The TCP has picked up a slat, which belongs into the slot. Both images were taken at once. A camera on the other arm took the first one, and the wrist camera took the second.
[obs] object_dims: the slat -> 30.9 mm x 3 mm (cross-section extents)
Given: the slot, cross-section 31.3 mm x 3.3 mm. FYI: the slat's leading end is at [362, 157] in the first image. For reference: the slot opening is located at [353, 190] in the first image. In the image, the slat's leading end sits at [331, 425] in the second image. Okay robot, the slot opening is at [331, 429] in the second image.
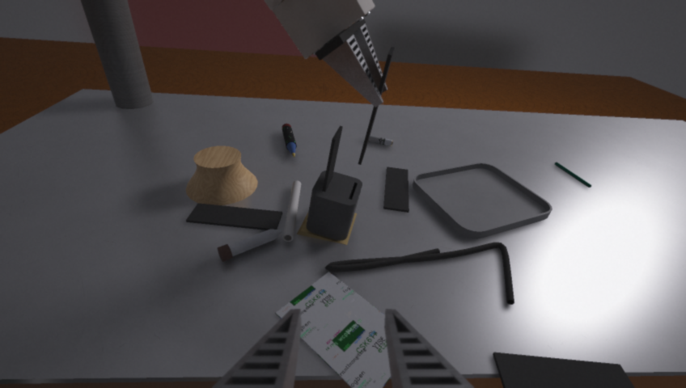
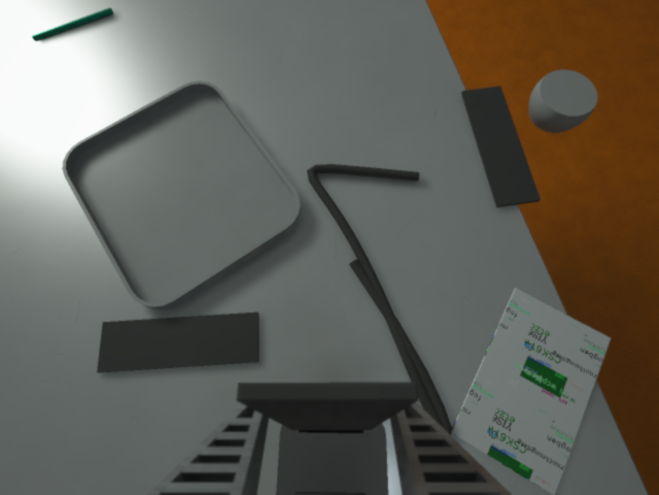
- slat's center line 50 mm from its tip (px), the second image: [330, 415]
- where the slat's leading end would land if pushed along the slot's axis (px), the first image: [353, 190]
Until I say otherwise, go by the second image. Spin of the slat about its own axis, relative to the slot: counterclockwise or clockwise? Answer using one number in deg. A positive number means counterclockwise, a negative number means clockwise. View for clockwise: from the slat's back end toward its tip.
1
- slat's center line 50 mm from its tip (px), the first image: [375, 108]
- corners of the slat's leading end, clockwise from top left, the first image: [363, 149], [365, 150], [360, 165], [357, 164]
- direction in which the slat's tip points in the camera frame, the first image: [-0.20, 0.79, 0.59]
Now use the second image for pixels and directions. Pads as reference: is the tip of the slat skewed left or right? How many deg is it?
right, 1 degree
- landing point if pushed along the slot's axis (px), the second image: [331, 429]
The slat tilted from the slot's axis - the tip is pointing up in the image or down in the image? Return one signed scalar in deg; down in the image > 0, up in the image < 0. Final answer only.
1
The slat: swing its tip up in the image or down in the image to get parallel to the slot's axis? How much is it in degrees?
up, 1 degree
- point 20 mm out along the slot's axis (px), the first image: [357, 174]
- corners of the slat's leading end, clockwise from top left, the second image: [291, 421], [371, 421], [371, 429], [291, 429]
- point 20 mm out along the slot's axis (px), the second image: [331, 427]
